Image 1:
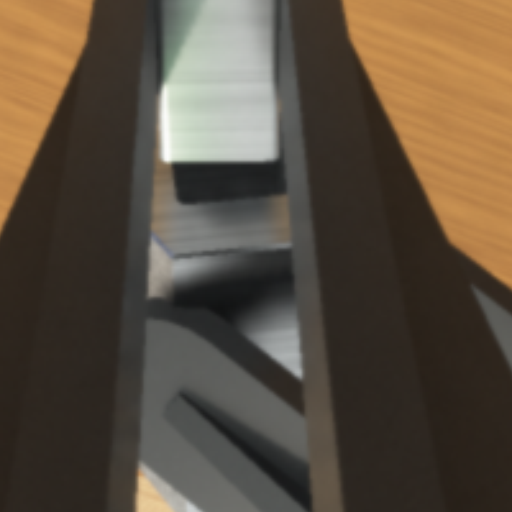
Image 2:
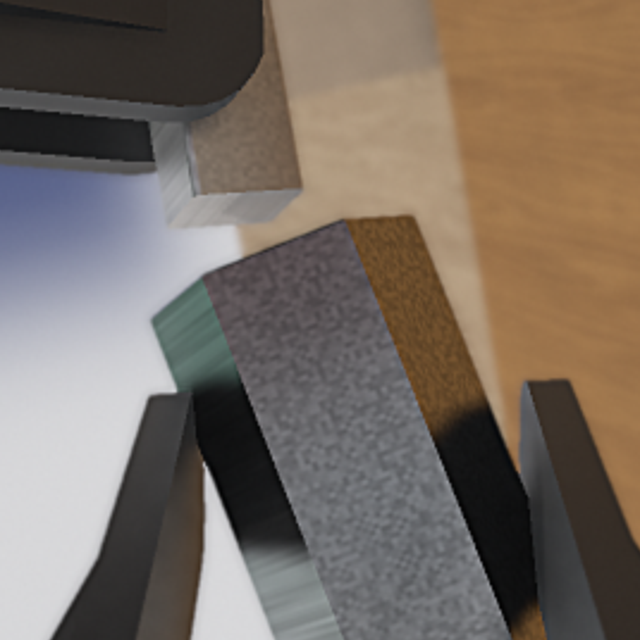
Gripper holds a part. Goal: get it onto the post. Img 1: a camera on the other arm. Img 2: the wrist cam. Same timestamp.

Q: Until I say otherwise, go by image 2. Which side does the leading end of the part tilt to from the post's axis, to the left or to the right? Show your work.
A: Leading end at [280, 264]
30 mm back along its center line: [415, 604]
If it were straight, that would be at [343, 625]
The difference has a component of 74.8 px to the right
At about 12.42 px/mm, that's 74.8 / 12.42 = 6.0 mm
Its tail end leans asin(6.0 / 30) = 12° that way, so its leading end points to the left
=> left

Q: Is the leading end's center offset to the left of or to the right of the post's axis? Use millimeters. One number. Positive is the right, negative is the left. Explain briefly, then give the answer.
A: Leading end at [280, 264], post at [234, 209]
Gap along the axis ≈ 5.2 mm
Pushed straight on, it lands at [270, 204]
Its miss has a component of 36.5 px to the right
Scale that way ≈ 12.13 px/mm
Offset = 36.5 / 12.13 = 3.0 mm
=> 3.0

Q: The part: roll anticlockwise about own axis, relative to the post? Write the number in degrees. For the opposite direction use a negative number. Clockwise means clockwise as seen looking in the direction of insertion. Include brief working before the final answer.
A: Across its leading end, its midline runs from [172, 296] to [381, 235]
Matched to the post, that would run from [168, 299] to [386, 231]
So it's rolled about 6° clockwise
=> -6

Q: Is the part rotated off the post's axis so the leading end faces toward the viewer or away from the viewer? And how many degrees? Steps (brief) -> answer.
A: If it were straight, the part would be seen about 76° from end-on
It's seen about 81° from end-on
Its tail end leans 81 - 76 = 5° away from the viewer, so its leading end points toward the viewer
=> toward, 5°

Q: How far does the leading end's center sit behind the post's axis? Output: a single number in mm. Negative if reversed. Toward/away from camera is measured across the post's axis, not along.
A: 0.3
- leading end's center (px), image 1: [229, 154]
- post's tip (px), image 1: [219, 125]
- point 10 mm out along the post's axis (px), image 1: [220, 221]
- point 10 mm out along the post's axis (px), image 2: [254, 326]
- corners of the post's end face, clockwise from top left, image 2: [194, 195], [306, 188], [270, 223], [164, 230]
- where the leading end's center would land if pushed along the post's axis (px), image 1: [228, 105]

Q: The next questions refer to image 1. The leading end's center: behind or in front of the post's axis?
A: behind

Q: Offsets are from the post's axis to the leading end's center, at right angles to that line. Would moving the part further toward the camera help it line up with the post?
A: Yes
